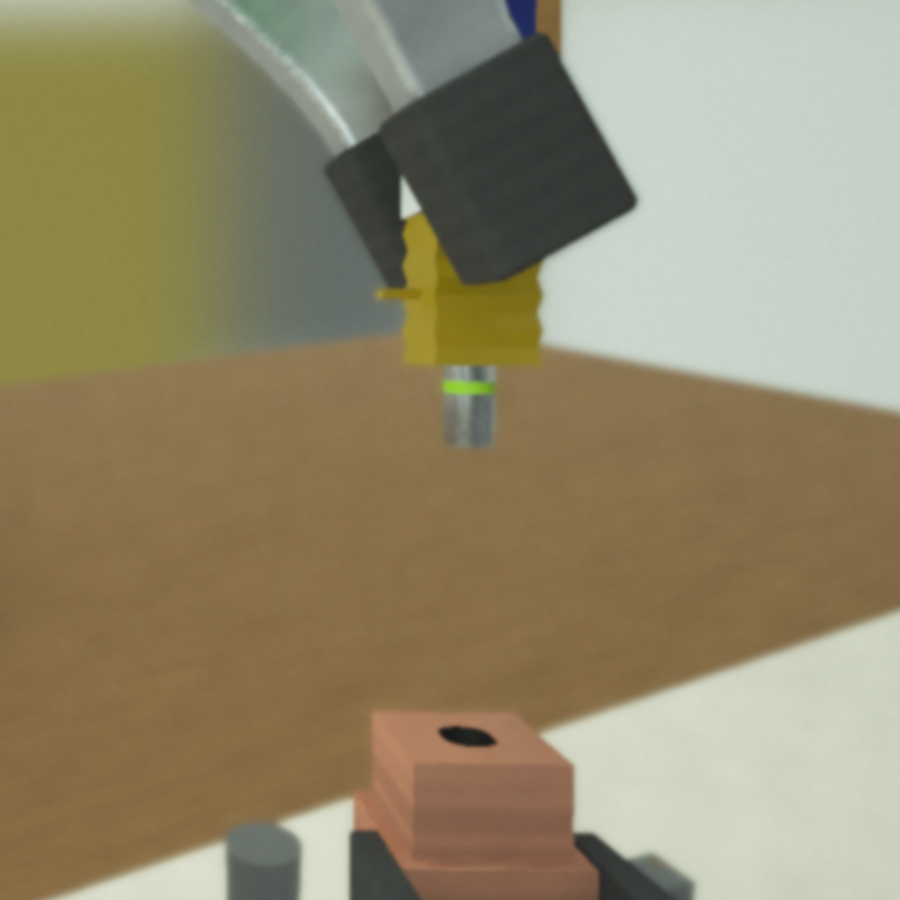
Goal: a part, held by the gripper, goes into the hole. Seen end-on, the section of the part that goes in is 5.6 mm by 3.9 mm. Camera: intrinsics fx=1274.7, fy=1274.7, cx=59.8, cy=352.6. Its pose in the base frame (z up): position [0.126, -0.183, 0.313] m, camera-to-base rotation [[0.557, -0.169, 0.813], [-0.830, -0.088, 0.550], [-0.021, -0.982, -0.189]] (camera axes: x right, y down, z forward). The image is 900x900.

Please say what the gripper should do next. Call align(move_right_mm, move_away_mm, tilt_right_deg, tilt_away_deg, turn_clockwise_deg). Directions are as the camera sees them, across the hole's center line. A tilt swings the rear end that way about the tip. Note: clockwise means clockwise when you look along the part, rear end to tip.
align(0.1, -0.2, 0, 0, 0)
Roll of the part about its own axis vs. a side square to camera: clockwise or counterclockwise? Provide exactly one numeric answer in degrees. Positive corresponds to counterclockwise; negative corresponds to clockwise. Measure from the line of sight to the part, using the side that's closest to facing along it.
16.6
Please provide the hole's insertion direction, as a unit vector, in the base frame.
[-0.17, -0.08, -0.98]
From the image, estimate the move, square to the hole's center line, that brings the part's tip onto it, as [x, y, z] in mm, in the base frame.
[-0.2, -0.1, 0.0]
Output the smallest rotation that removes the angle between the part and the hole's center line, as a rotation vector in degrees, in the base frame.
[0, 0, 0]
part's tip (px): (468, 444)
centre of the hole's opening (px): (467, 736)
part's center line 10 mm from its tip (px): (469, 335)
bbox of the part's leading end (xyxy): [443, 442, 494, 447]
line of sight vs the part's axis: 85.5 degrees
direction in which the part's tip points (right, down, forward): [0.00, 1.00, 0.01]
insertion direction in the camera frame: [-0.01, 1.00, 0.01]
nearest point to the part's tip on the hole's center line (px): (469, 445)
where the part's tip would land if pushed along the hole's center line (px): (466, 735)
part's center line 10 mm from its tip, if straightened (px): (469, 335)
